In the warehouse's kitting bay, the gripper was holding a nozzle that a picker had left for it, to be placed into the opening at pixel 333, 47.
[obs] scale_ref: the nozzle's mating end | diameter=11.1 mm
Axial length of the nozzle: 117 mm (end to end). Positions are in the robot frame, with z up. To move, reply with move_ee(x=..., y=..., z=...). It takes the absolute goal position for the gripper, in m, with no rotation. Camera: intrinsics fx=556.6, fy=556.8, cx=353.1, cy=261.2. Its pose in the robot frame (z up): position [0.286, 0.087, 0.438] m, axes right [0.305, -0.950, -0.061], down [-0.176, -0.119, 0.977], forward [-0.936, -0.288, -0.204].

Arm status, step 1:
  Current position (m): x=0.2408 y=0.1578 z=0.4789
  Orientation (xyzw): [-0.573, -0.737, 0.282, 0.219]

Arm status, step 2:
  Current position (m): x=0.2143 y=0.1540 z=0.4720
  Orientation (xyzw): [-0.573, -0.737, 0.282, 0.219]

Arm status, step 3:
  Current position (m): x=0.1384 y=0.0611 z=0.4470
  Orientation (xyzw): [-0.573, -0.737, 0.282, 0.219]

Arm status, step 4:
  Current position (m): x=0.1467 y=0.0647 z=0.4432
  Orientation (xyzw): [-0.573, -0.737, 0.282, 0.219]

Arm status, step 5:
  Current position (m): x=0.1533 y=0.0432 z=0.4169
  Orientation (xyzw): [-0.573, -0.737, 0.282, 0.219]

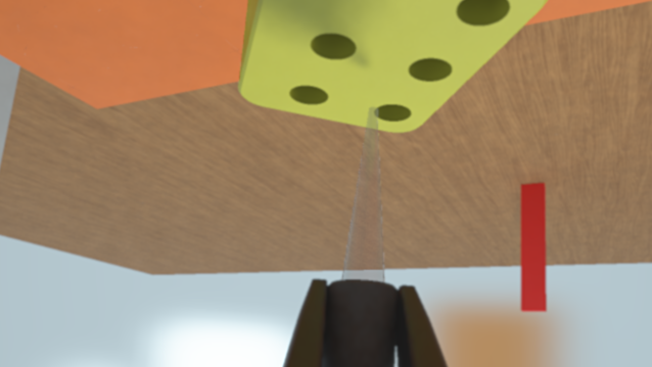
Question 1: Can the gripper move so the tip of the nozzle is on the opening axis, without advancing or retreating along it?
move_ee(x=0.1610, y=0.0573, z=0.4169)
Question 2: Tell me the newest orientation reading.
[-0.573, -0.737, 0.282, 0.219]
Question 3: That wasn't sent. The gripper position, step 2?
x=0.2143 y=0.1540 z=0.4720
